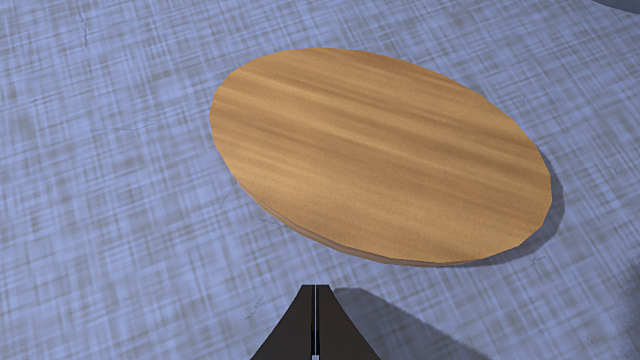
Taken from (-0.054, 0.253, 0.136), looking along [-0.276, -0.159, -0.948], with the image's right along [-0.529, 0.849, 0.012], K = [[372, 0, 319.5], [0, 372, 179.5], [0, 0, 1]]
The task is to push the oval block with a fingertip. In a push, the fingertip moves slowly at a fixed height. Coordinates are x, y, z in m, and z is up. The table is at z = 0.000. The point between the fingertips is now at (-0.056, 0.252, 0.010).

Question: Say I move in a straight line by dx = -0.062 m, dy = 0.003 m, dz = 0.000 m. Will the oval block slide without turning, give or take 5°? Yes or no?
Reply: No
